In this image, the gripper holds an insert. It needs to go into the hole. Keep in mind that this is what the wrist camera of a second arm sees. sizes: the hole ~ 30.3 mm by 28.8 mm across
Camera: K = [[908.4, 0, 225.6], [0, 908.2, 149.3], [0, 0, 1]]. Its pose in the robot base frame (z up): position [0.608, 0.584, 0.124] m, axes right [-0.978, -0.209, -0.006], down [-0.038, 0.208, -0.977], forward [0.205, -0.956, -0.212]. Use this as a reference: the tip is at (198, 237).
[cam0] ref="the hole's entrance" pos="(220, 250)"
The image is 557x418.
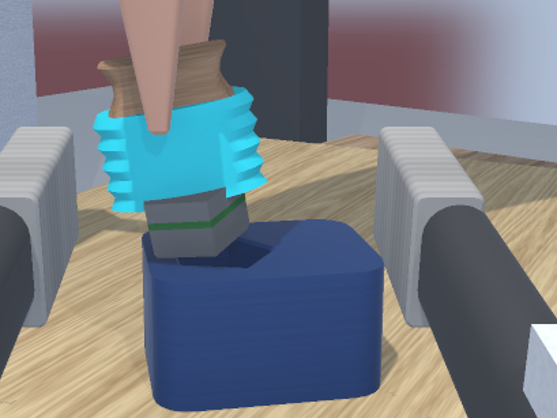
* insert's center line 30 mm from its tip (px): (179, 142)
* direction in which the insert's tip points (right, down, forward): [0.17, 0.92, 0.34]
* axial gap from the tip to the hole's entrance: 5.0 mm
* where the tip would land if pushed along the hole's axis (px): (198, 253)
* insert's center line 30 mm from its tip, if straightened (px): (196, 137)
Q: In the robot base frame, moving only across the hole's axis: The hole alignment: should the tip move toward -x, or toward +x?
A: -x
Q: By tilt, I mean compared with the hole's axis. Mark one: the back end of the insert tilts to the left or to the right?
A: left
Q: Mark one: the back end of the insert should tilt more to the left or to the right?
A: right
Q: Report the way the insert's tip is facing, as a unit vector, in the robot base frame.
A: [-0.13, -0.17, -0.98]
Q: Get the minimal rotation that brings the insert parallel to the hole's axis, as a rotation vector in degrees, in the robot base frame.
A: [10, -7, 0]
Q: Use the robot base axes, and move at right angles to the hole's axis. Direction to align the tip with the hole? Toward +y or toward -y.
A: -y
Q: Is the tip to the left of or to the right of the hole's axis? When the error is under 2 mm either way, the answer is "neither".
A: left
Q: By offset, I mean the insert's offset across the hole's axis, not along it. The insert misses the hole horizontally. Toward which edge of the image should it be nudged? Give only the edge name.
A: right
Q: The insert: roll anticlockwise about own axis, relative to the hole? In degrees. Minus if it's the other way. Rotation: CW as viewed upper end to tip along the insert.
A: -6
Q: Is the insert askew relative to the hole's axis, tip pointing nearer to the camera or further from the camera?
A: further
